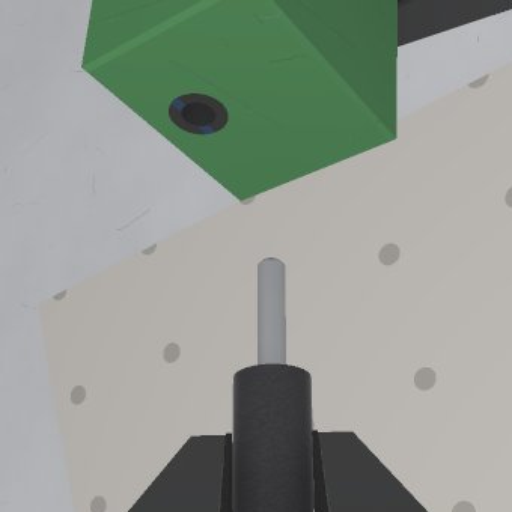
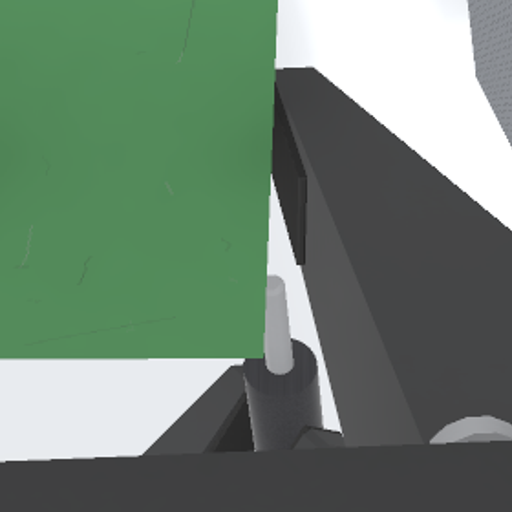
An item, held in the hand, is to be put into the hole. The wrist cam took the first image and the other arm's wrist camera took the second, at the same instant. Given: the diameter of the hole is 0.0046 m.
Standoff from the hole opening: 10.1 mm
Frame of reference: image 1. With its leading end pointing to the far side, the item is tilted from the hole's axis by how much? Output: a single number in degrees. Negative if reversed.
-5
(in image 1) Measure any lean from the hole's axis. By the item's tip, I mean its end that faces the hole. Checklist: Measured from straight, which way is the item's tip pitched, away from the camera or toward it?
The tip is pitched 5° toward the camera.
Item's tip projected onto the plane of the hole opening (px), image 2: [272, 230]
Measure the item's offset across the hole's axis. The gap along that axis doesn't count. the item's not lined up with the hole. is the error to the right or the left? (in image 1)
to the right
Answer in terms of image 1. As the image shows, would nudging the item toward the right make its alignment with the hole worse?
Yes
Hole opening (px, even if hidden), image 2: [112, 247]
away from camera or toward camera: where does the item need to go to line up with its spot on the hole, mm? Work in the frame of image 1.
toward camera, 18.0 mm
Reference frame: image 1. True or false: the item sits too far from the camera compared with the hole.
True
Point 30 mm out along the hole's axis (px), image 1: [177, 312]
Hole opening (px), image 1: [198, 114]
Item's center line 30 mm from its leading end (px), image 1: [272, 460]
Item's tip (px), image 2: [270, 282]
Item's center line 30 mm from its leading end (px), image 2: [286, 416]
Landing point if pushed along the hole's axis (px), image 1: [275, 204]
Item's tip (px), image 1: [271, 262]
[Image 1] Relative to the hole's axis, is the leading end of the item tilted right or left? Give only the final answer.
Left
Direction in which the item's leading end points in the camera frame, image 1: [-0.01, -0.95, 0.31]
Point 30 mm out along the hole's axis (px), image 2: [122, 391]
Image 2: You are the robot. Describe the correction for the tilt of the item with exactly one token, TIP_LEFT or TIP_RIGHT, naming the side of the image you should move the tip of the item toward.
TIP_RIGHT
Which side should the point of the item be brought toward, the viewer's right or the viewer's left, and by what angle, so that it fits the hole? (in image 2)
The viewer's right, 6°
